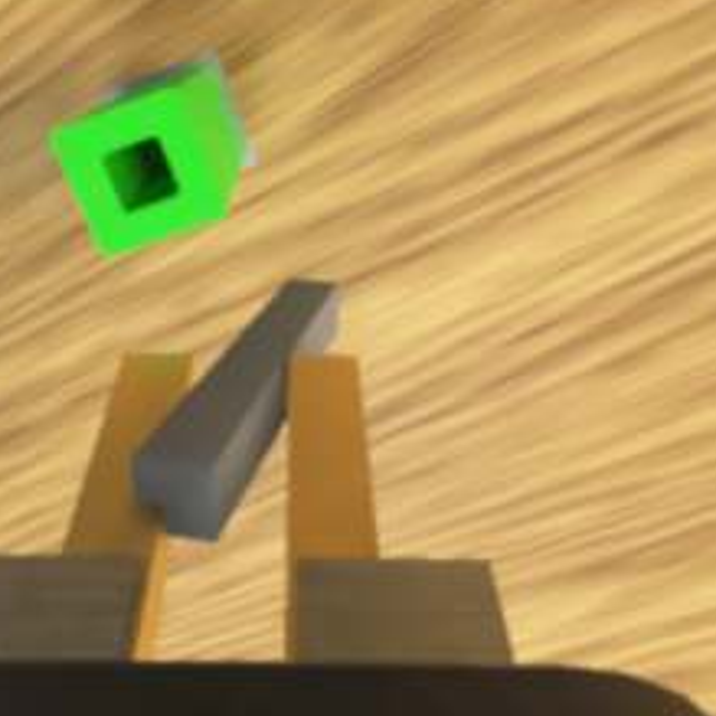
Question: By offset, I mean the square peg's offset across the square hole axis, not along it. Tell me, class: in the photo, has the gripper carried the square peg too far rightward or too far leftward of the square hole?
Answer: It has carried it too far rightward.
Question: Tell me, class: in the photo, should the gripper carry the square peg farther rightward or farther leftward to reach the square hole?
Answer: It should carry it farther leftward.
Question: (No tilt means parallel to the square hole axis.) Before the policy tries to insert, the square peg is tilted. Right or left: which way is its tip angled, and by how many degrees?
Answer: Right, 13 degrees
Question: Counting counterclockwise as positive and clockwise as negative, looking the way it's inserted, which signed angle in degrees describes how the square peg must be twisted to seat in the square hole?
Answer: 21°
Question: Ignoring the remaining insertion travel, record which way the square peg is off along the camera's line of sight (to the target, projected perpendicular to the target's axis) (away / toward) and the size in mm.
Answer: Away, 15 mm
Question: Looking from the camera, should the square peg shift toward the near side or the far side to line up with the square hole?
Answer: Near side
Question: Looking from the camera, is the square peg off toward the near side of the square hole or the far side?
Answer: Far side
